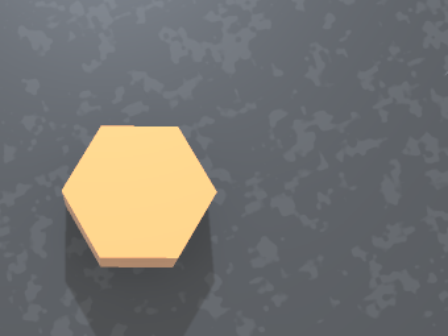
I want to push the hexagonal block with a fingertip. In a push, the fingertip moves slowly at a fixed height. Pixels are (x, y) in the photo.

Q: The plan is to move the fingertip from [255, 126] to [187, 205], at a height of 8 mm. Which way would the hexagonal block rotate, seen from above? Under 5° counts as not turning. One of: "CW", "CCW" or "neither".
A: CW
